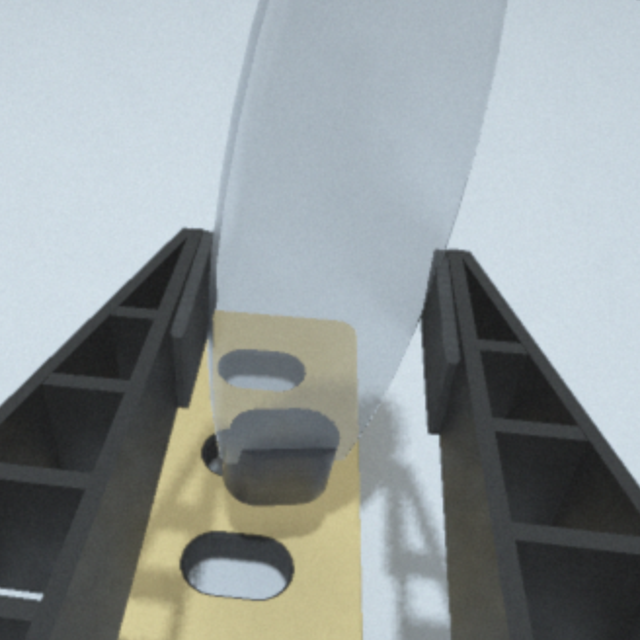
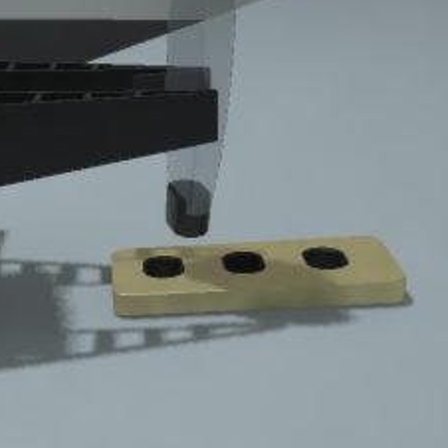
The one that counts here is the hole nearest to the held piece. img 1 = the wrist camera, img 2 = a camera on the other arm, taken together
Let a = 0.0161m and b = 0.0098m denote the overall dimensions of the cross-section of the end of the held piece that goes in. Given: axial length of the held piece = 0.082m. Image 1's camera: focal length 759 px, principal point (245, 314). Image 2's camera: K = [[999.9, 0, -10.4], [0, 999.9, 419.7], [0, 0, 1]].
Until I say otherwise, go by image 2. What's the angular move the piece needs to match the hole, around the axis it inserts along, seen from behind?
14.9 degrees clockwise
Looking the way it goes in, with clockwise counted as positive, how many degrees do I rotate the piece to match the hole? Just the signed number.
+14.9
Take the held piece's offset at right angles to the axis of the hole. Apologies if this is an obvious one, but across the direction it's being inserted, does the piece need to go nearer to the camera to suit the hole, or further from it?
further
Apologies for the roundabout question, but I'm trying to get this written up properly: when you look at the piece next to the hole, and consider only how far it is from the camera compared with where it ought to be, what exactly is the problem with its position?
It's too close to the camera
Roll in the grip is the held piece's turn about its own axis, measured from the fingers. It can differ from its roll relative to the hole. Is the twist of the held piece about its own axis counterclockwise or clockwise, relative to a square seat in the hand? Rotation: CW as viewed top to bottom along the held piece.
counterclockwise
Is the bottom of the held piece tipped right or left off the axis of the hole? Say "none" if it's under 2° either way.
left
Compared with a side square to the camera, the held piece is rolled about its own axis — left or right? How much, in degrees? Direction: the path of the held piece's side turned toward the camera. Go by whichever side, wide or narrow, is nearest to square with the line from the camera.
20.6° right
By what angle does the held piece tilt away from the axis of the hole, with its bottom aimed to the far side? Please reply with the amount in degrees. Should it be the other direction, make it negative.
5.5
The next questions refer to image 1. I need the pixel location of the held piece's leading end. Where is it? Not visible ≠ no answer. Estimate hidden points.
(274, 481)
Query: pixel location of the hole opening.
(237, 564)
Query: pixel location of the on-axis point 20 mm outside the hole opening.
(240, 482)
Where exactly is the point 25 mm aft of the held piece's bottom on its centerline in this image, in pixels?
(303, 353)
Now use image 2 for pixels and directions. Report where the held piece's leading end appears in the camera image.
(186, 226)
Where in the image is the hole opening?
(163, 266)
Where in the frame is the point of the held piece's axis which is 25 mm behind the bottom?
(192, 138)
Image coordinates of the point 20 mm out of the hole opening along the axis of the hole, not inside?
(162, 199)
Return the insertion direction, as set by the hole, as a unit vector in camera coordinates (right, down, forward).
[0.09, 0.87, 0.48]
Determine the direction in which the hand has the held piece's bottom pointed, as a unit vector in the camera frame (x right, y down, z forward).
[0.05, 0.82, 0.57]
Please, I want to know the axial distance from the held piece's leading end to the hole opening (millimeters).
13
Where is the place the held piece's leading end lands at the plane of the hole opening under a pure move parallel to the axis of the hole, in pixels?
(186, 271)
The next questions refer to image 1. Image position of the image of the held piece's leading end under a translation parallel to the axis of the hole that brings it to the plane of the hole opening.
(269, 533)
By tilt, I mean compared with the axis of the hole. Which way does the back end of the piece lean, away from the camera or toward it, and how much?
Away from the camera, 3.1 degrees.
